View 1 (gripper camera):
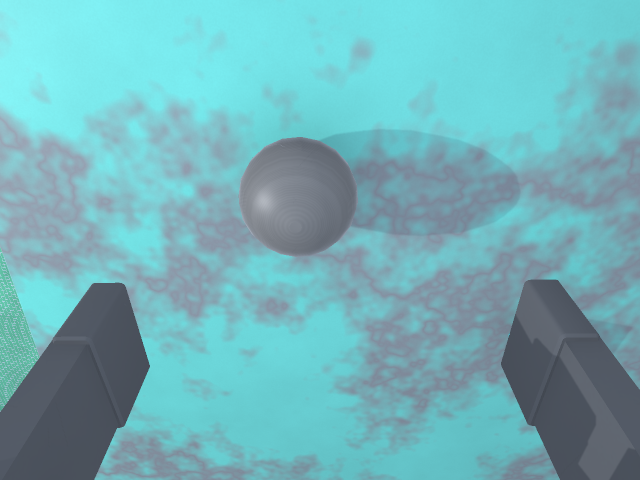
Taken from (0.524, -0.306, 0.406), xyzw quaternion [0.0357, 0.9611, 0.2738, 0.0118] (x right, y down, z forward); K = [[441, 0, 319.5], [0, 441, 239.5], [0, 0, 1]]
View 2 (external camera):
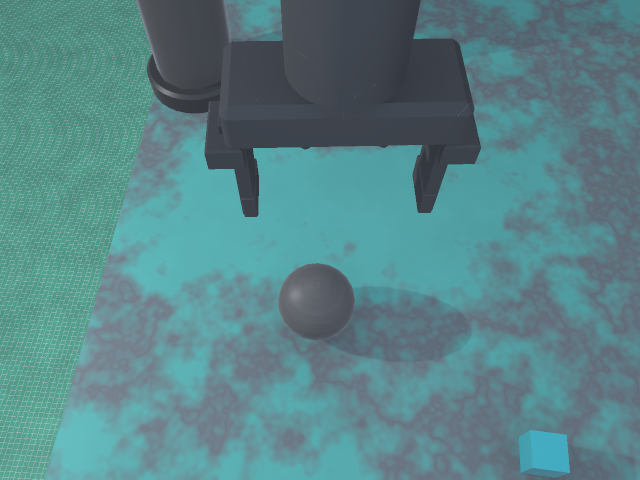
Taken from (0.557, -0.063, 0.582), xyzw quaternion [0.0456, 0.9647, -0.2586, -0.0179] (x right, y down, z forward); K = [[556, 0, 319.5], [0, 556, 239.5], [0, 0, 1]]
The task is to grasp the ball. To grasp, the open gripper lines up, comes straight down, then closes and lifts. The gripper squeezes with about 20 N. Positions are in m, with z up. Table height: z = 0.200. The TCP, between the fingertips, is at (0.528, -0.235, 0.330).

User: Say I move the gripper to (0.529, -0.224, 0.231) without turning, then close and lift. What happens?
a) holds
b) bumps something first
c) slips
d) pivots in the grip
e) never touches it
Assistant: a

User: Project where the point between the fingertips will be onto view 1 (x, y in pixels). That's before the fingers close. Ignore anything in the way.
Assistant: (322, 190)

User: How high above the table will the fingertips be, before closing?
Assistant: 0.031 m

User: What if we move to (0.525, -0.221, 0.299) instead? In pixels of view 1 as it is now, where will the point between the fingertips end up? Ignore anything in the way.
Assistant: (337, 291)

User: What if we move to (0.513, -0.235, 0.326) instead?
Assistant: (388, 311)

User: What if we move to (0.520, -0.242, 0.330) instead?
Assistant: (359, 301)

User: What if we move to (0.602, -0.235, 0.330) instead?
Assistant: (16, 342)

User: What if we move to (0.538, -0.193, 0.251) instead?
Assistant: (307, 274)

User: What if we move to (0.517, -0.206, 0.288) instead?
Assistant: (360, 303)

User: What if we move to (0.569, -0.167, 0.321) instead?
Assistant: (216, 468)

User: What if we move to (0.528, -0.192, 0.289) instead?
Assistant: (332, 336)
